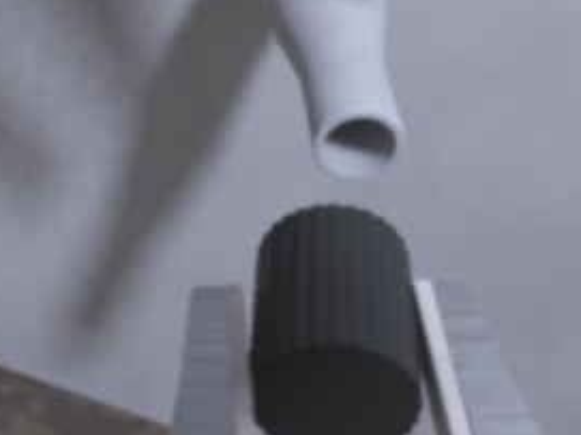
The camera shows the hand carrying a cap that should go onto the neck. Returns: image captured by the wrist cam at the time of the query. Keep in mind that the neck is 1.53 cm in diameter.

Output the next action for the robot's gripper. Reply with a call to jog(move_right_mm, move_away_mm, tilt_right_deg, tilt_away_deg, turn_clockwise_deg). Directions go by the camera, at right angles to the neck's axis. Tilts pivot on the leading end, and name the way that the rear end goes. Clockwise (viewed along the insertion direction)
jog(7.3, 9.3, 6, 3, 0)
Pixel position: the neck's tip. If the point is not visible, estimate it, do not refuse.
(359, 147)
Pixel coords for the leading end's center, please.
(332, 261)
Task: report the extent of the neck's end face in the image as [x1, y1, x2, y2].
[313, 110, 404, 182]
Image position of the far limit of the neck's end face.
(365, 181)
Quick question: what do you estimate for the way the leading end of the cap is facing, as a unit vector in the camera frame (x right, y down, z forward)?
[0.10, -0.57, 0.82]
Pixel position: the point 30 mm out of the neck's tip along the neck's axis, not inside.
(389, 277)
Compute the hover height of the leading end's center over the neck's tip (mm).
34.0
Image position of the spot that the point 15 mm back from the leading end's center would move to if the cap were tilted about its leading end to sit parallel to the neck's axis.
(347, 346)
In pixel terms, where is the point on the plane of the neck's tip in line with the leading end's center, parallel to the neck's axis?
(306, 112)
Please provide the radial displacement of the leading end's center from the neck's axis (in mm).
11.8
